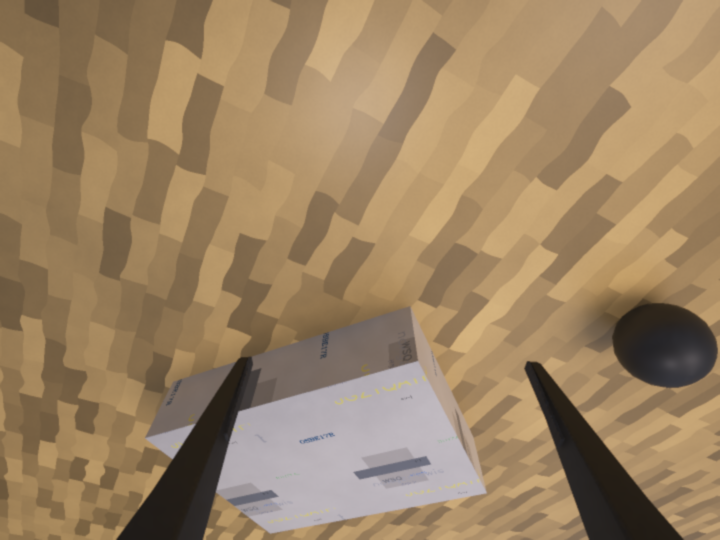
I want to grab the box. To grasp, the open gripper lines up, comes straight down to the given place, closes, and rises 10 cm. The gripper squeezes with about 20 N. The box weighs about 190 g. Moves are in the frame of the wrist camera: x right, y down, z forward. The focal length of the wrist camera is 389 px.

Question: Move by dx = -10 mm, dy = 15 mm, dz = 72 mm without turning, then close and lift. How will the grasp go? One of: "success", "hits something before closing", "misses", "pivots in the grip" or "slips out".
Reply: hits something before closing

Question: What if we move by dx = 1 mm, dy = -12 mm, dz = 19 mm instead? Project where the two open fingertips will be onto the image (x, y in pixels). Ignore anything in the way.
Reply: [268, 321] and [508, 325]

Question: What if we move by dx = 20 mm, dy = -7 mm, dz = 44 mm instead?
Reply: [318, 324] and [527, 327]
